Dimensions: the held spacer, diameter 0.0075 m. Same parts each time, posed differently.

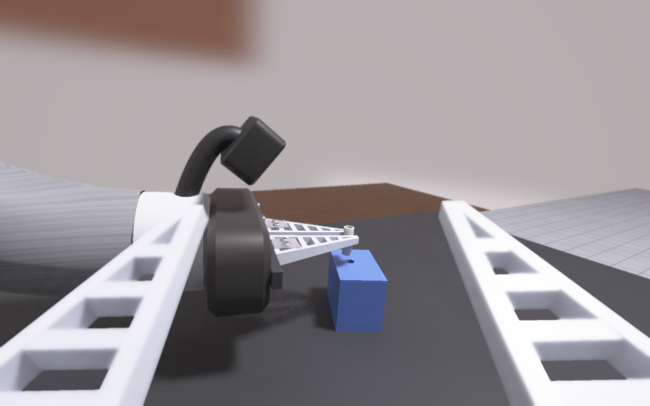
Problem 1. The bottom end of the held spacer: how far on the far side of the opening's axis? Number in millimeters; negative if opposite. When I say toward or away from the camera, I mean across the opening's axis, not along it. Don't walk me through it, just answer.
-2.8
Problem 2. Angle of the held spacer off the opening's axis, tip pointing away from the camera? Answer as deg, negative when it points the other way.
0.0
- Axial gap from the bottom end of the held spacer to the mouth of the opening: 6.8 mm

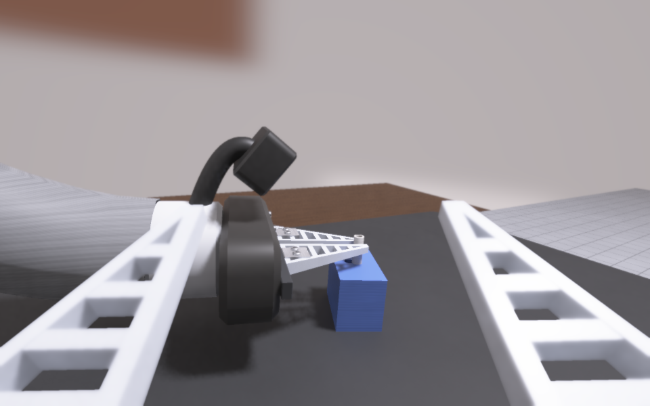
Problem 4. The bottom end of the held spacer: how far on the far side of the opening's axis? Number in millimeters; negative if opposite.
-1.7
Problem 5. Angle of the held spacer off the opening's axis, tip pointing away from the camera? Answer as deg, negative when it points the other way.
-0.9
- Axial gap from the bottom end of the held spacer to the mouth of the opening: 0.2 mm
